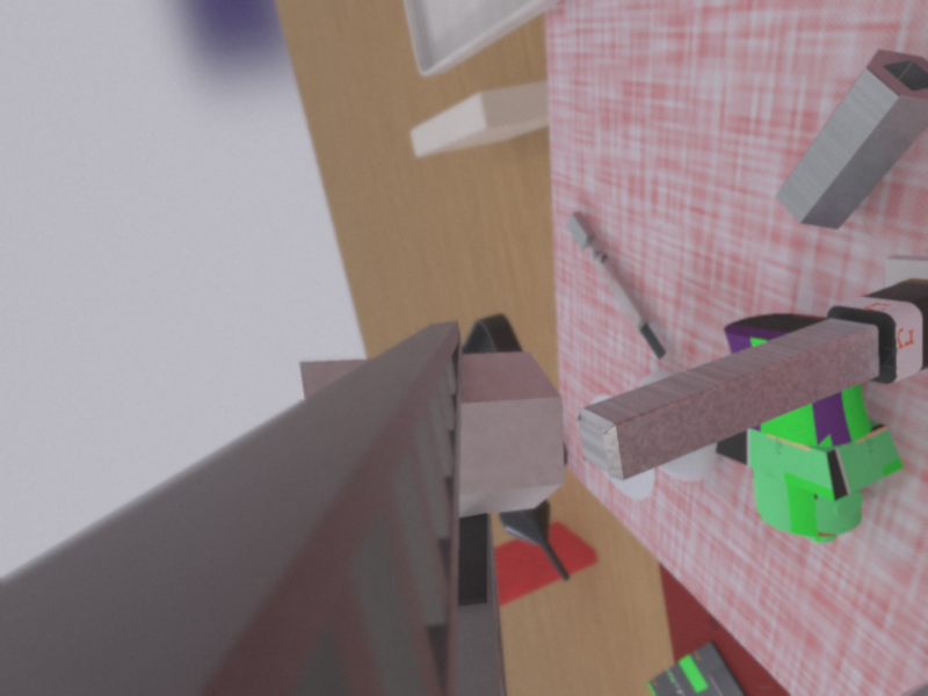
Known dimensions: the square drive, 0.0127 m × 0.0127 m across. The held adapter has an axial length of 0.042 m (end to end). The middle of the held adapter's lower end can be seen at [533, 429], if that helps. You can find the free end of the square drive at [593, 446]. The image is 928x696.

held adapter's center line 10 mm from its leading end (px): [482, 434]
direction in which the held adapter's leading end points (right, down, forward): [0.95, -0.04, 0.30]
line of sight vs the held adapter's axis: 67°
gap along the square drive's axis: 14.7 mm
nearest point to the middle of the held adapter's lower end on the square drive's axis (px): [530, 470]
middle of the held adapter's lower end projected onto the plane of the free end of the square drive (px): [599, 405]

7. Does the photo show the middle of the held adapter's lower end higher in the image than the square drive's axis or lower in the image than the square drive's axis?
higher

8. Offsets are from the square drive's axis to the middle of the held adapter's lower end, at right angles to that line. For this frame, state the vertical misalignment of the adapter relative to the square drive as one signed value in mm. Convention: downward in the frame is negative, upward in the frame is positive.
+7.0 mm

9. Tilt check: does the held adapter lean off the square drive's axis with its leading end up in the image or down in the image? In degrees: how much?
down, 14°

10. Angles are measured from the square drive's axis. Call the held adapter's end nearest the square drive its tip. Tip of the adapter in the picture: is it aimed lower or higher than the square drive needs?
lower

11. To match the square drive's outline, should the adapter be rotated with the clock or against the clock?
against

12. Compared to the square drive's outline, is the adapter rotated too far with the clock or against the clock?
with

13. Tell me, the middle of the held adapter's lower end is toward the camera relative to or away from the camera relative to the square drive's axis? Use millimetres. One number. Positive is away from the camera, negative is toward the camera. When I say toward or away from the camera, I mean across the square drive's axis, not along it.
-9.2

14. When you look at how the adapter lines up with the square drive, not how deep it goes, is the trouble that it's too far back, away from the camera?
No
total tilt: 14°
